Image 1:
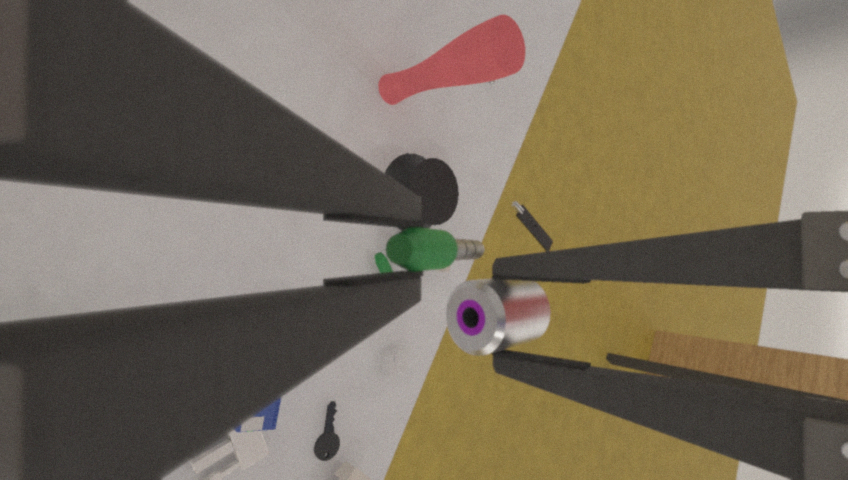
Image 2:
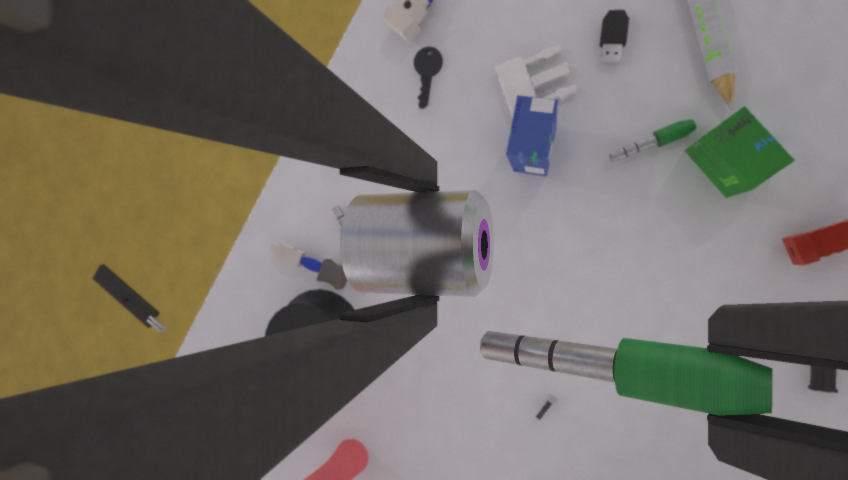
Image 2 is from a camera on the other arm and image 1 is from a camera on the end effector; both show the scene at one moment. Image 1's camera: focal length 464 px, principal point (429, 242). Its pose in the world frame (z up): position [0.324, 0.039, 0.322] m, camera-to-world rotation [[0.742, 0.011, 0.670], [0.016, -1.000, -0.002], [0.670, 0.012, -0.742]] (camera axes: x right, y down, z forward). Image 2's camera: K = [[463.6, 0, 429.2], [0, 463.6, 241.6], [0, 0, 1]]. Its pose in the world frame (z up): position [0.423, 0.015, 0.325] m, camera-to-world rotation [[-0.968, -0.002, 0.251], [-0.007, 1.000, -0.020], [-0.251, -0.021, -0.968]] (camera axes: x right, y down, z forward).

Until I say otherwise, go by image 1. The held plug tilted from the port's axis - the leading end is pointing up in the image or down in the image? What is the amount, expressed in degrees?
up, 2°
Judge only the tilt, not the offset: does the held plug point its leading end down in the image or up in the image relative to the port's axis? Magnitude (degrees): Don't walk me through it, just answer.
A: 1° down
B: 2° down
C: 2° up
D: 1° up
C
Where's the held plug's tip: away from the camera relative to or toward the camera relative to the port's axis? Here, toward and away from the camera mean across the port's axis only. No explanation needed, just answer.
toward
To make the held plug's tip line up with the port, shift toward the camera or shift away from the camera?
away
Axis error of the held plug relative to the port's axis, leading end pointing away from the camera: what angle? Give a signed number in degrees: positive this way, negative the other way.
18
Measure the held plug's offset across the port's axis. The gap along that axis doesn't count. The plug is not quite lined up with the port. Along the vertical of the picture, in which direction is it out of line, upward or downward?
Upward
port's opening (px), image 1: (470, 317)
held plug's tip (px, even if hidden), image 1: (476, 249)
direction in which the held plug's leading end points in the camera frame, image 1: [0.42, 0.02, 0.91]
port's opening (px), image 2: (484, 244)
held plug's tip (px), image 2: (484, 344)
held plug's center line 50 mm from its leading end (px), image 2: (752, 387)
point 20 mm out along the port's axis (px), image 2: (573, 245)
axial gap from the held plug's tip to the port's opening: 0.8 mm
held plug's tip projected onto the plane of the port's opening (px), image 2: (481, 344)
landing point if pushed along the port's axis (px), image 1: (477, 249)
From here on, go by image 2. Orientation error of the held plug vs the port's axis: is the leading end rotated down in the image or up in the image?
up
